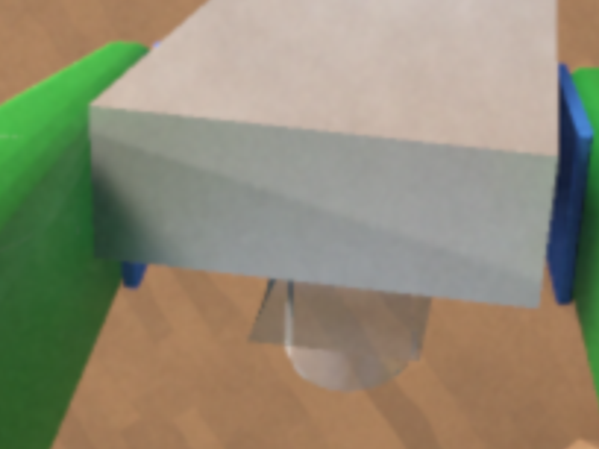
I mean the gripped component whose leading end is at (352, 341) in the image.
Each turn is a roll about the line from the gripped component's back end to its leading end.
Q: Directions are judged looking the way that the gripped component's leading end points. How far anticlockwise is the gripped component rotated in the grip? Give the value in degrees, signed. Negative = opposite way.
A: -7
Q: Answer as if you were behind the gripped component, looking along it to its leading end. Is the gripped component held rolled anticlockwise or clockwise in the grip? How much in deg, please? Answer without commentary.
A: clockwise, 7°
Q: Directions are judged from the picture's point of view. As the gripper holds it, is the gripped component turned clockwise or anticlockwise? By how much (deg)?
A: clockwise, 7°
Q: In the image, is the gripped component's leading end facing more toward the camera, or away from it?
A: away
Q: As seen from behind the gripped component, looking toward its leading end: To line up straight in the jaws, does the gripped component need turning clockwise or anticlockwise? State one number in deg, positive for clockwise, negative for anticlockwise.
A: -7
